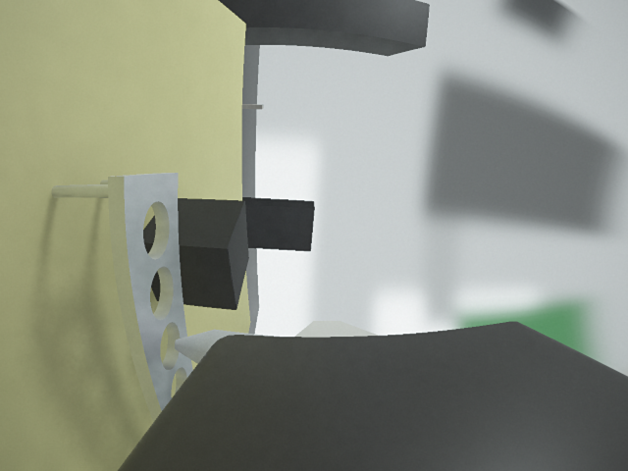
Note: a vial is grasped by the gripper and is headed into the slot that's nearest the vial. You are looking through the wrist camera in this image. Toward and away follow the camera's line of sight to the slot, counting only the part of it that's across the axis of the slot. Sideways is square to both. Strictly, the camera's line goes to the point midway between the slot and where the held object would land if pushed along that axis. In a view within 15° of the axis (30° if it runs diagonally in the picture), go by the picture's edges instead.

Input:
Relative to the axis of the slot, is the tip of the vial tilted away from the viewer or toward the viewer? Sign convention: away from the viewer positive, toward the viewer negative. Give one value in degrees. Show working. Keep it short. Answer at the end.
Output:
Tip at (176, 344)
10 mm back along its center line: (195, 347)
If it were straight, that would be at (195, 347)
The difference has a component of 0.4 px away from the viewer
At about 0.66 px/mm, that's 0.4 / 0.66 = 0.6 mm
Its rear end leans asin(0.6 / 10) = 3° that way, so its tip points toward the viewer
Final answer: -3

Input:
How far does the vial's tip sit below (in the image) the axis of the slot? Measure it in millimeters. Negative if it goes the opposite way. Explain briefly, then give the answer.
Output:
Tip at (176, 344), slot at (170, 346)
Gap along the axis ≈ 2.8 mm
Pushed straight in, it lands at (171, 343)
Its miss has a component of 2.6 px toward the top of the picture
Scale that way ≈ 2.01 px/mm
Offset = 2.6 / 2.01 = 1.3 mm
Final answer: -1.3

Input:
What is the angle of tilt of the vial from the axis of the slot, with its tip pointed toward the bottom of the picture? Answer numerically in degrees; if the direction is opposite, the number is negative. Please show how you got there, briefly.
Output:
Tip at (176, 344)
10 mm back along its center line: (195, 347)
If it were straight, that would be at (195, 347)
The difference has a component of 0.3 px toward the bottom of the picture
At about 2.04 px/mm, that's 0.3 / 2.04 = 0.1 mm
Its rear end leans asin(0.1 / 10) = 1° that way, so its tip points toward the top of the picture
Final answer: -1
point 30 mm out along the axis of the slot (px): (229, 354)
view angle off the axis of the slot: 67 degrees
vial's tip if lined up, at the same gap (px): (175, 347)
